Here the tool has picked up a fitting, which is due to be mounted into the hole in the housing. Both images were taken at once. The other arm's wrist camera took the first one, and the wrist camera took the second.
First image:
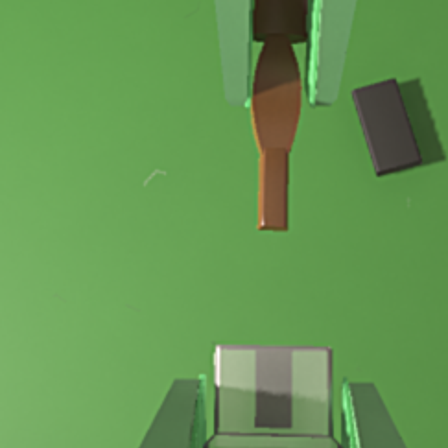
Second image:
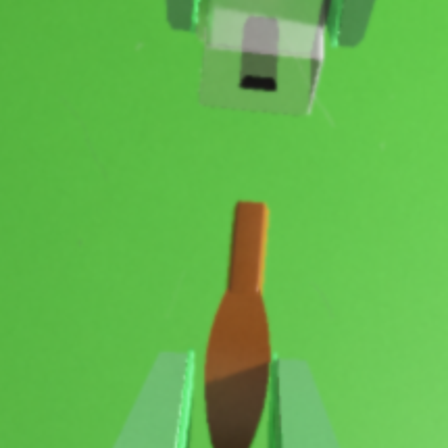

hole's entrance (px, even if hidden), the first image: [273, 348]
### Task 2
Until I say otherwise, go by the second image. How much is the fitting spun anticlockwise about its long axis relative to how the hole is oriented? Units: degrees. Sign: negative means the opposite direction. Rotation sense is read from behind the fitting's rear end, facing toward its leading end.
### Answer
4
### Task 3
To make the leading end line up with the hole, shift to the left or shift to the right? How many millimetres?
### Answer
0.1 mm right
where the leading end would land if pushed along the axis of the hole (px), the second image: [257, 96]
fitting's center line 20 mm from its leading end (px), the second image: [239, 344]
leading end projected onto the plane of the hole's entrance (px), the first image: [272, 349]
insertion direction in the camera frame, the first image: [-0.02, 0.97, -0.26]
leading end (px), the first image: [273, 228]
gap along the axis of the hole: 19.1 mm
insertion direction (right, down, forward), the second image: [0.10, -0.80, 0.59]
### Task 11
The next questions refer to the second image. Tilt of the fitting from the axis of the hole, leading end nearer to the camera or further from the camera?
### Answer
nearer
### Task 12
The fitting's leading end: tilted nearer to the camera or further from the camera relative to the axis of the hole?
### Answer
nearer
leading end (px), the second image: [251, 205]
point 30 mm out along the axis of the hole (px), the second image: [248, 262]
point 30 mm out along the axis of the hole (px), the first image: [274, 158]
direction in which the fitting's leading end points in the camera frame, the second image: [0.12, -0.87, 0.48]
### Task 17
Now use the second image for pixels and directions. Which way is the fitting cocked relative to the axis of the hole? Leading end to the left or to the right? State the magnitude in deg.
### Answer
1° right
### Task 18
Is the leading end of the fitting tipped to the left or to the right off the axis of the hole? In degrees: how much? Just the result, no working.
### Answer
1° right
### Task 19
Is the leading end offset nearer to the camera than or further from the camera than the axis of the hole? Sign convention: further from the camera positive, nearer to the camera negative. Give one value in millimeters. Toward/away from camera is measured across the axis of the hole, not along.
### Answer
3.3
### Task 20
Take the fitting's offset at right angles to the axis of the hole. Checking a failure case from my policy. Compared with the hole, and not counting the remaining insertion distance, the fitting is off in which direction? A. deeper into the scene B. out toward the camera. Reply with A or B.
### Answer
A
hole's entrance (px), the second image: [258, 83]
